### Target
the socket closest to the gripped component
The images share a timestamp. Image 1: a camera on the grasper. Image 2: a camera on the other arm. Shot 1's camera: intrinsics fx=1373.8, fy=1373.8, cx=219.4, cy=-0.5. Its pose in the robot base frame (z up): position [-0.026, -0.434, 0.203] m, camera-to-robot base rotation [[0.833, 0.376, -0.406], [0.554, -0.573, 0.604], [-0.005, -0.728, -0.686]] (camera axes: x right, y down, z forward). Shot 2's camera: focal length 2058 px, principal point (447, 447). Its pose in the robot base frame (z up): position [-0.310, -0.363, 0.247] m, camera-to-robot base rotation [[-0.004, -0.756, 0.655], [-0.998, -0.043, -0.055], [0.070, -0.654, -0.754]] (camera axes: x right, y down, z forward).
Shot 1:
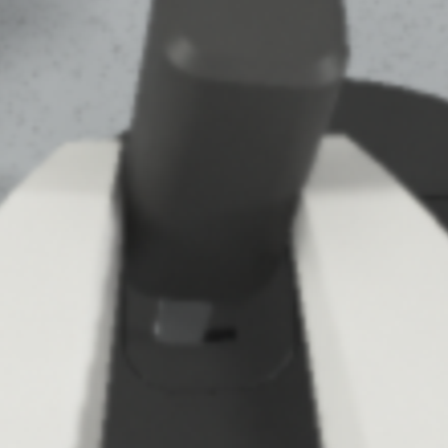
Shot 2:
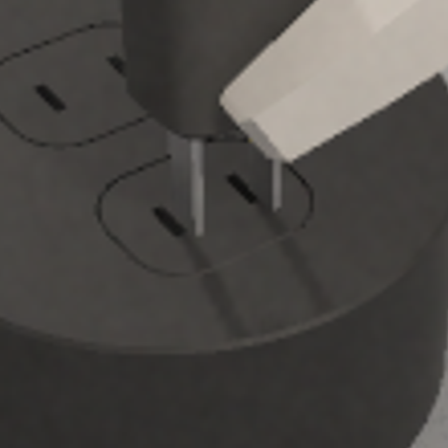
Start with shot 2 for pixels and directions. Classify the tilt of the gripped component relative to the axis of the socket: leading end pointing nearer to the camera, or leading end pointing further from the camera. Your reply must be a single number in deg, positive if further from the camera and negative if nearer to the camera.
-10

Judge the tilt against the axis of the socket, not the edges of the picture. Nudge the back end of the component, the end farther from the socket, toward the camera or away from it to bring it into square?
Toward the camera

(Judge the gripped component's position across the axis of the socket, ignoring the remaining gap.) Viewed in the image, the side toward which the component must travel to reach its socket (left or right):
Left

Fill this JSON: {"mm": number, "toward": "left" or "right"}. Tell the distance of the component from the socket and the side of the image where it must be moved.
{"mm": 3.0, "toward": "left"}

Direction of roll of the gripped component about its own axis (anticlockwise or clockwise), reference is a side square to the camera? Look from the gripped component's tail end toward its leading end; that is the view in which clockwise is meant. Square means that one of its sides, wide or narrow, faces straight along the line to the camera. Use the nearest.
Anticlockwise

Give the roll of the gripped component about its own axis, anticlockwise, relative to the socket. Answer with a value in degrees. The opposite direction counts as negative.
-3

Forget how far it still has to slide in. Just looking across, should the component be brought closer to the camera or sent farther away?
farther away

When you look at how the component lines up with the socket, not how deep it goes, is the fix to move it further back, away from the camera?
Yes

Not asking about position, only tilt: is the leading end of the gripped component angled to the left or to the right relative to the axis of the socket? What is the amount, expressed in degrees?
0°
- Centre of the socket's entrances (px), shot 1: (207, 295)
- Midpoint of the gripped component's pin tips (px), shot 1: (177, 298)
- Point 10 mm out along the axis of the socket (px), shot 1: (207, 252)
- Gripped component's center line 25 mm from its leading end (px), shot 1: (202, 195)
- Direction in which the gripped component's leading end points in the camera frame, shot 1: [-0.15, 0.66, 0.73]
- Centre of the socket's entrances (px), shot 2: (205, 204)
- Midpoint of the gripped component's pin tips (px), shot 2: (227, 213)
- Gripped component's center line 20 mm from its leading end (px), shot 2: (224, 90)
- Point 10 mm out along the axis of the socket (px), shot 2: (204, 151)
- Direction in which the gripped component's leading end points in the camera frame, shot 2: [-0.05, 0.77, 0.63]
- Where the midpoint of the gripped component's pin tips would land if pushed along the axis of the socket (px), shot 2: (227, 219)
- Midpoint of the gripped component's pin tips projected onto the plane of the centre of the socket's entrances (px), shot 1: (177, 302)
